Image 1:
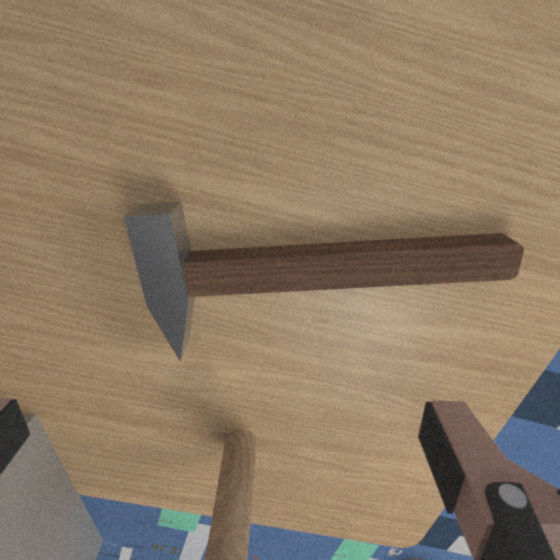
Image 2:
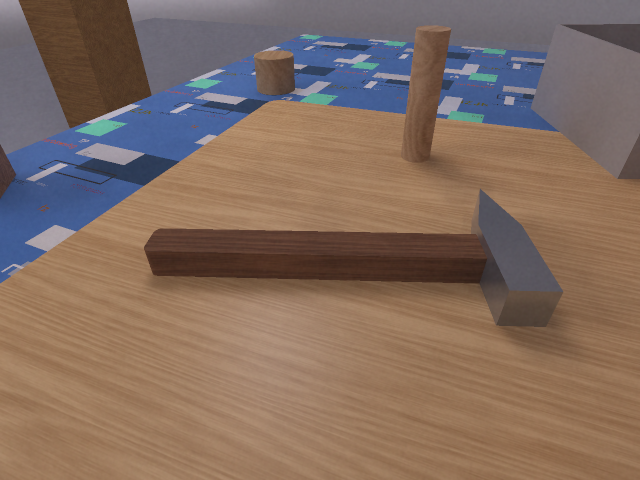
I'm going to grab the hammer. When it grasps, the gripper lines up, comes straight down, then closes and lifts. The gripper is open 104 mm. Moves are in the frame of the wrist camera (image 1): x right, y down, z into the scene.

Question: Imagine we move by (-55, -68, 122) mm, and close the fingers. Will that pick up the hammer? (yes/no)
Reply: yes
